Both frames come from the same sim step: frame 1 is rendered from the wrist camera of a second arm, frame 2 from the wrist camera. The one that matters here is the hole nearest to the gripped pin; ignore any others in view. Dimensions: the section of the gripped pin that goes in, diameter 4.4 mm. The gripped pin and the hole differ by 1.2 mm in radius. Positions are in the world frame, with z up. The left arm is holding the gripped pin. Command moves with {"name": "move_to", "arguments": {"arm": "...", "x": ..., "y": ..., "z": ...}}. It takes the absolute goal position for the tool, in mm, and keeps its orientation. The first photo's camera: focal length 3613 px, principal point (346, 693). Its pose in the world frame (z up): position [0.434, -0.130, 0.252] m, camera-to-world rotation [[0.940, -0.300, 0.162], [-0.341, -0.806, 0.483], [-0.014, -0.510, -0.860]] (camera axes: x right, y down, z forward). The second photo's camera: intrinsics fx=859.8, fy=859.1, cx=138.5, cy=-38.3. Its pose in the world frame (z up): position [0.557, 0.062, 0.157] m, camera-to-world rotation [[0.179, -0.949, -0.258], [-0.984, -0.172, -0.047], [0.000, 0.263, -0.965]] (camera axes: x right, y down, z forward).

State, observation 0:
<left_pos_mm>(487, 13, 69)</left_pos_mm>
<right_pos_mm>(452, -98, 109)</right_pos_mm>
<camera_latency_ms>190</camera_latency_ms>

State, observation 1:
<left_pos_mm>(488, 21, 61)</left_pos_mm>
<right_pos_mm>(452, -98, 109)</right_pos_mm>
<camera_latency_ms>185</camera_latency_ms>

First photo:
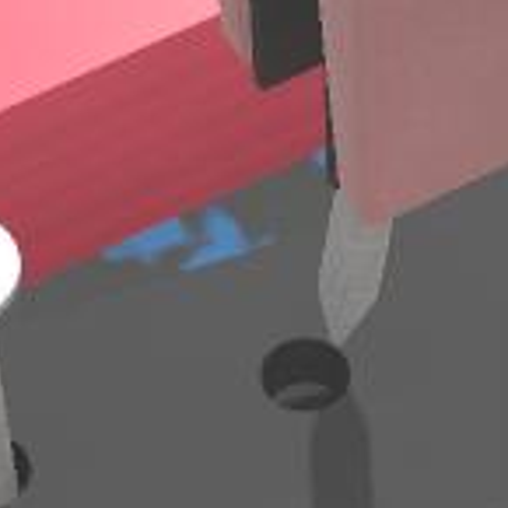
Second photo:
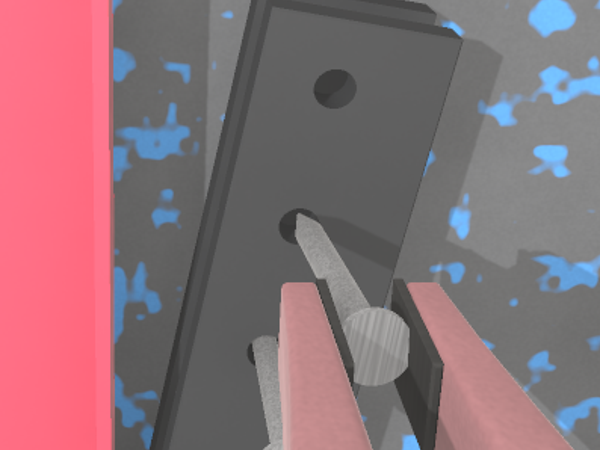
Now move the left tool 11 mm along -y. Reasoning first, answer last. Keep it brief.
Now at (488, 21, 61)
Move by (0, -11, 0)
x: 488 + 0 = 488
y: 21 - 11 = 10
z: 61 + 0 = 61
=> {"name": "move_to", "arguments": {"arm": "left", "x": 488, "y": 10, "z": 61}}
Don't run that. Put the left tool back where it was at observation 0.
{"name": "move_to", "arguments": {"arm": "left", "x": 487, "y": 13, "z": 69}}
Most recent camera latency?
185 ms
